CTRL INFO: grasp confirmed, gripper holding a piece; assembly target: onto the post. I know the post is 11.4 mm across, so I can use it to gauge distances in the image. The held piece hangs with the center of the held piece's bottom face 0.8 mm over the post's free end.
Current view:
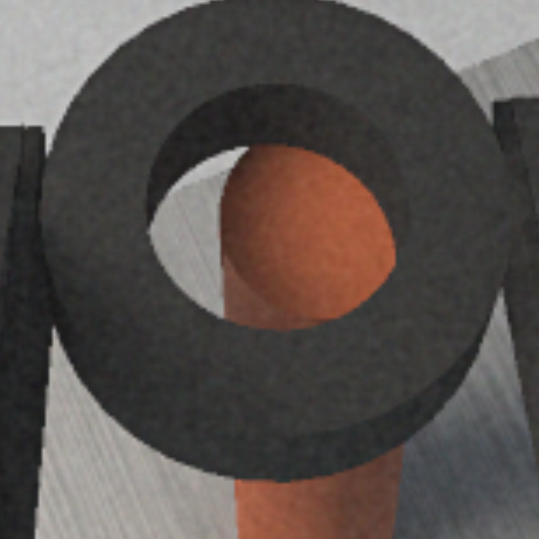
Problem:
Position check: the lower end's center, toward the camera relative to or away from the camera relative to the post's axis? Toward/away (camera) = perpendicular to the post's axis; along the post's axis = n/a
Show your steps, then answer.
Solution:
Lower end at (270, 260), post at (325, 215)
Gap along the axis ≈ 0.8 mm
Pushed straight on, it lands at (270, 265)
Its miss has a component of 51.1 px toward the camera
Scale that way ≈ 17.98 px/mm
Offset = 51.1 / 17.98 = 2.8 mm
=> Toward

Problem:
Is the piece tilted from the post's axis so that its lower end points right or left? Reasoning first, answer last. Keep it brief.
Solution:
Lower end at (270, 260)
10 mm back along its center line: (280, 183)
If it were straight, that would be at (269, 186)
The difference has a component of 10.5 px right
At about 20.43 px/mm, that's 10.5 / 20.43 = 0.5 mm
Its rear end leans asin(0.5 / 10) = 3° that way, so its lower end points left
=> Left

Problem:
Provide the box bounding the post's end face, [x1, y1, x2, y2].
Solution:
[218, 116, 432, 318]

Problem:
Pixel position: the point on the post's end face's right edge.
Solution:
(432, 216)

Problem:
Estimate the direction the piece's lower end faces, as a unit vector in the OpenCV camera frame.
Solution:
[-0.05, 0.54, 0.84]

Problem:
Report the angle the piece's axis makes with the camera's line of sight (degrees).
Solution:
22 deg

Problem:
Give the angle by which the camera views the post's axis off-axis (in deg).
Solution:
22 deg
